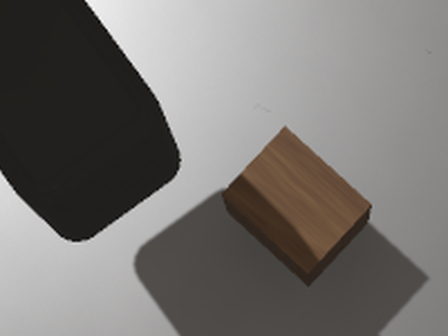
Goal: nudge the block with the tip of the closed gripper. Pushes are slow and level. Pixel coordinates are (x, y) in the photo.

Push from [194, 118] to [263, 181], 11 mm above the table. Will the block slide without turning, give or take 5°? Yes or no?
Yes
